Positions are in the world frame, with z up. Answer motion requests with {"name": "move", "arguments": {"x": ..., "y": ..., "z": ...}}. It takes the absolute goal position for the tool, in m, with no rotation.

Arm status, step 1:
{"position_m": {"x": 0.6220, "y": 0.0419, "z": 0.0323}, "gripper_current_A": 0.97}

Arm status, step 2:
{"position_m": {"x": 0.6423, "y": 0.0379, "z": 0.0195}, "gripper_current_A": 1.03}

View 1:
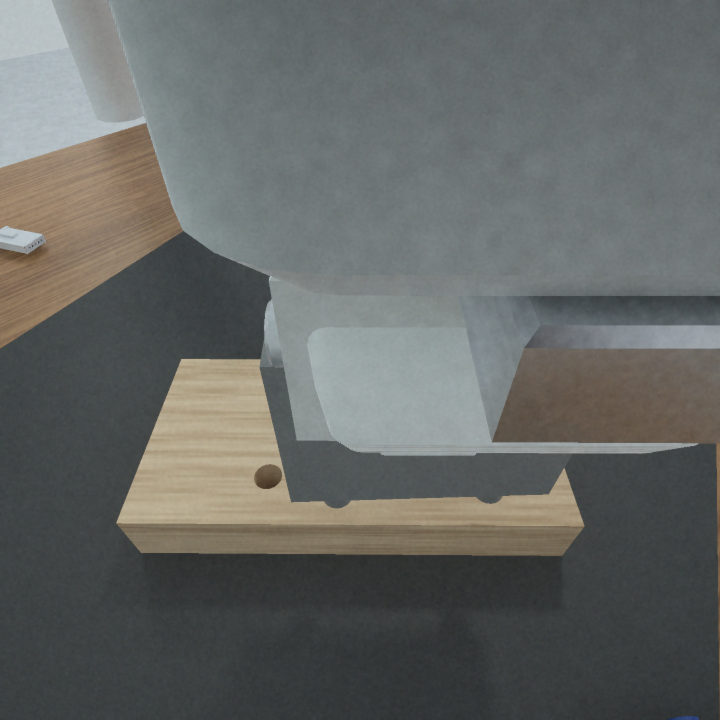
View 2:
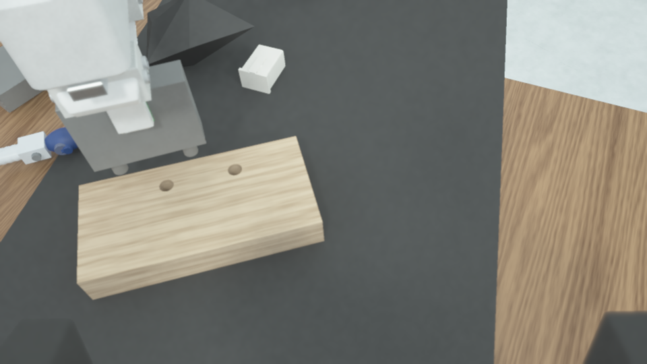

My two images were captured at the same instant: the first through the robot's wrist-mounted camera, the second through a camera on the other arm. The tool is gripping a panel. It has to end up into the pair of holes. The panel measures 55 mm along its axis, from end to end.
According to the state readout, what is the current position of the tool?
{"x": 0.6423, "y": 0.0379, "z": 0.0195}
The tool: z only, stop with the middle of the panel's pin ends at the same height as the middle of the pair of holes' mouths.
{"name": "move", "arguments": {"x": 0.6423, "y": 0.0379, "z": 0.0098}}
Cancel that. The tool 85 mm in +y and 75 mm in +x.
{"name": "move", "arguments": {"x": 0.7173, "y": 0.1229, "z": 0.0195}}
